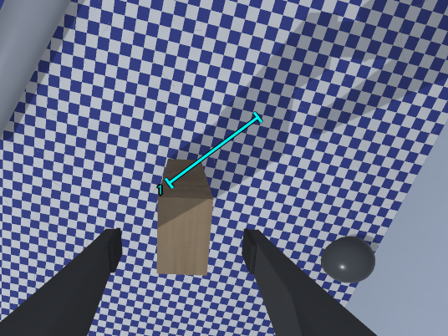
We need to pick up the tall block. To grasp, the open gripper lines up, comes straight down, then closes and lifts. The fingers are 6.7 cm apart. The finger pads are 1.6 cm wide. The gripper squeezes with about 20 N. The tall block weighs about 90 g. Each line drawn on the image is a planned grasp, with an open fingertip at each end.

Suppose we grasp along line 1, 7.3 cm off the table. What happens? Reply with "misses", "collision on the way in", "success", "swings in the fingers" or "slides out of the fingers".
collision on the way in
